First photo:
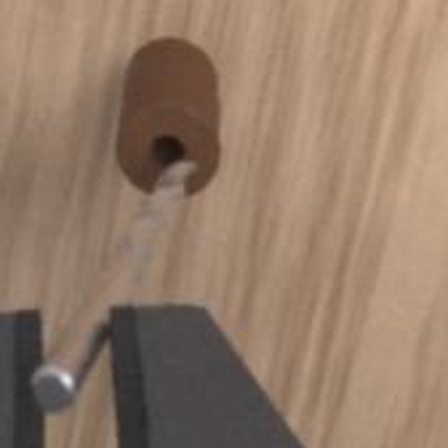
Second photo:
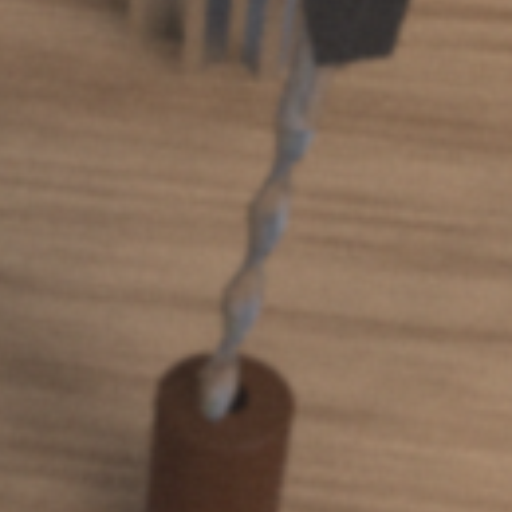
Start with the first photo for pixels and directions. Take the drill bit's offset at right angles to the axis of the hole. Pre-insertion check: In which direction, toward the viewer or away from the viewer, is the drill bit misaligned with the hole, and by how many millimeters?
Away from the viewer, 1.5 mm
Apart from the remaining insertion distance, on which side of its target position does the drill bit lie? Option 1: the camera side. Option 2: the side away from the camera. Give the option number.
2
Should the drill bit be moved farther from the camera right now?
No
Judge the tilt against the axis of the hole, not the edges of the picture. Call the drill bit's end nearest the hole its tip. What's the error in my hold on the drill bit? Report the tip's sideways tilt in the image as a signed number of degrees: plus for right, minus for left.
10°
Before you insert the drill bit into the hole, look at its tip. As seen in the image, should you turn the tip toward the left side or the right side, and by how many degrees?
The left side, 10 degrees
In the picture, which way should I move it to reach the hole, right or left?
left
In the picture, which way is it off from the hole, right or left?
right
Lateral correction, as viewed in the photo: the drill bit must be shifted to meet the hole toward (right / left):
Left
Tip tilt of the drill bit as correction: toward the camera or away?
As correction, the tip should be tilted 10° toward the camera.
